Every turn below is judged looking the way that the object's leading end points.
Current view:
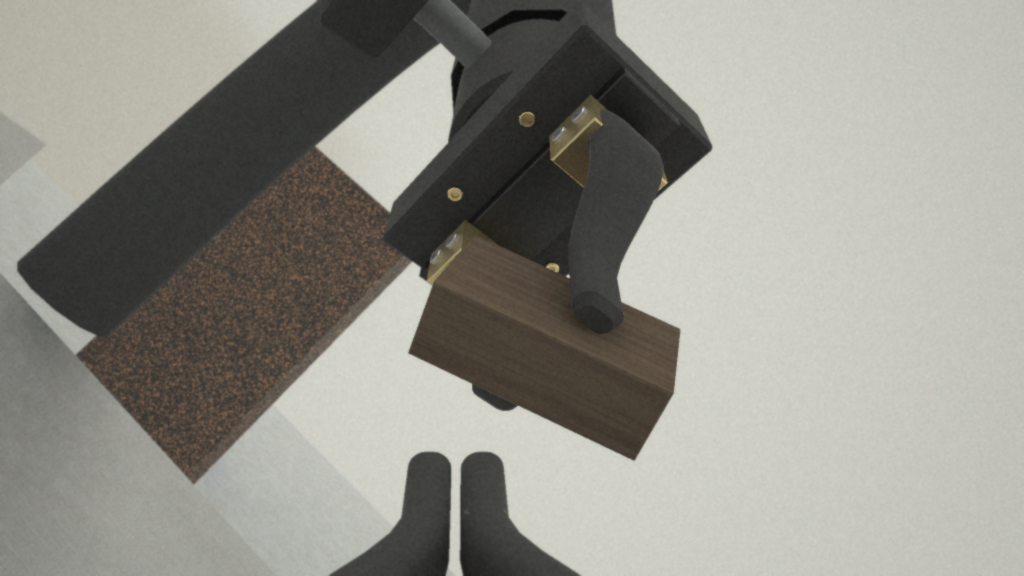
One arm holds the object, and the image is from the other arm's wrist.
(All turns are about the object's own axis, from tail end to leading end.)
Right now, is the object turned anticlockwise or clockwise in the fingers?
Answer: clockwise
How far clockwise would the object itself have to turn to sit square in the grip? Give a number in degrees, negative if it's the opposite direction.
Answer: -23
